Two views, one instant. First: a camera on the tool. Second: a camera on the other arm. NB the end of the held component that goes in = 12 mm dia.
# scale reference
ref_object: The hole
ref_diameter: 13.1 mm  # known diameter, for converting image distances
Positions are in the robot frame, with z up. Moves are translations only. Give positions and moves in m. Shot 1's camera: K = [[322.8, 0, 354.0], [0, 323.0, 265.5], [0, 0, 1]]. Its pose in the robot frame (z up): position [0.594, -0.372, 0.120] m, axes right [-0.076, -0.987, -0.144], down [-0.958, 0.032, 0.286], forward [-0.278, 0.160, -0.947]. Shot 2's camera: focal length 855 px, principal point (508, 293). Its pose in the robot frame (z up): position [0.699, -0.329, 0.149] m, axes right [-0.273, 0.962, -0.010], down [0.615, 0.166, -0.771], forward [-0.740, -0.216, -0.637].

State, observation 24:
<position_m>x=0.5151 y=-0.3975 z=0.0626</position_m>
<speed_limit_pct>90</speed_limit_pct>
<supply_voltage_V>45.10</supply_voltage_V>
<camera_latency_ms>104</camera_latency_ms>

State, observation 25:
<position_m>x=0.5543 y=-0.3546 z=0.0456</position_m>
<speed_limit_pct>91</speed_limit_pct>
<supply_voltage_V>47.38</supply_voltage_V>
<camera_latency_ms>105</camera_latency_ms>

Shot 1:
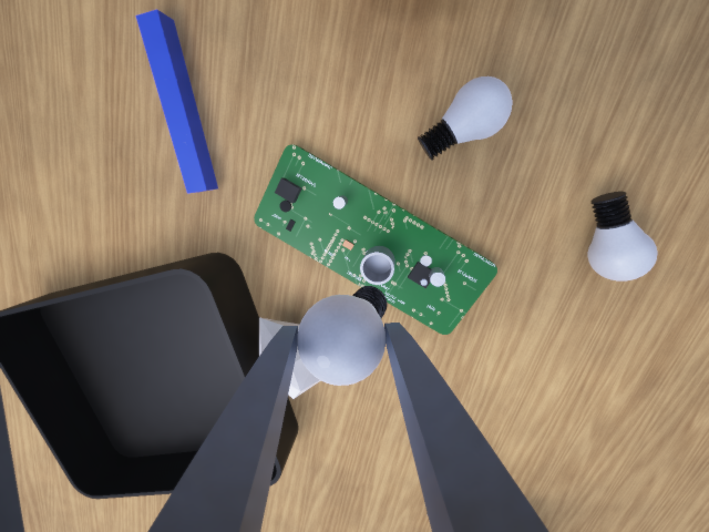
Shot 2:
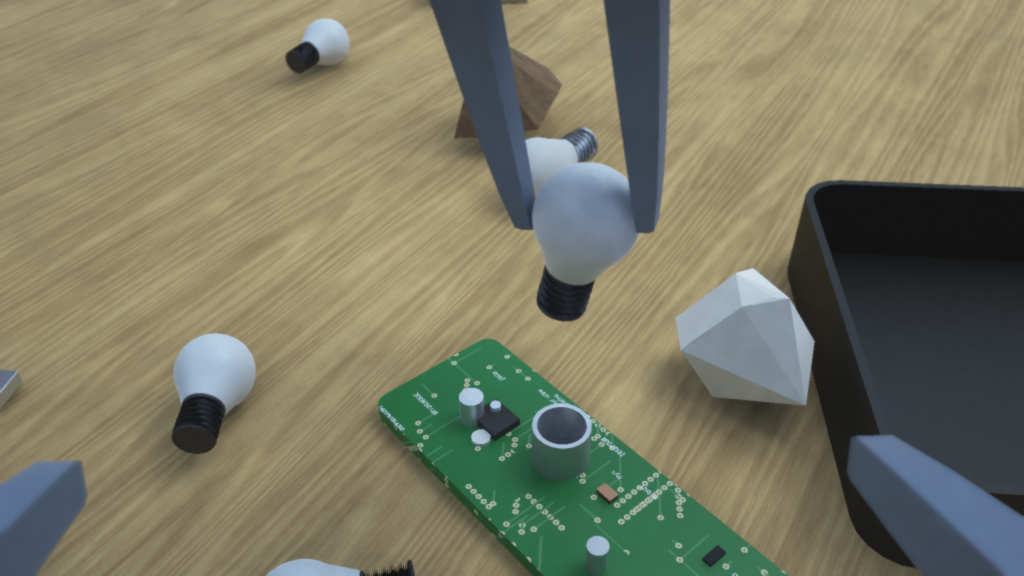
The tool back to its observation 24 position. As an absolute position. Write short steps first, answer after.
Now at x=0.5543 y=-0.3546 z=0.0456
Move by x=-0.0392 y=-0.0429 z=0.0170
x: 0.5543 - 0.0392 = 0.5151
y: -0.3546 - 0.0429 = -0.3975
z: 0.0456 + 0.0170 = 0.0626
Answer: x=0.5151 y=-0.3975 z=0.0626

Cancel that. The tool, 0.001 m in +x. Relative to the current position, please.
x=0.0010 y=0.0000 z=0.0000

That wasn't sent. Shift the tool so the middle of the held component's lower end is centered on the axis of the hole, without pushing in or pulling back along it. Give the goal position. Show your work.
Now at x=0.5543 y=-0.3546 z=0.0456
Move by x=-0.0015 y=0.0013 z=0.0000
x: 0.5543 - 0.0015 = 0.5528
y: -0.3546 + 0.0013 = -0.3533
z: 0.0456 + 0.0000 = 0.0456
Answer: x=0.5528 y=-0.3533 z=0.0456
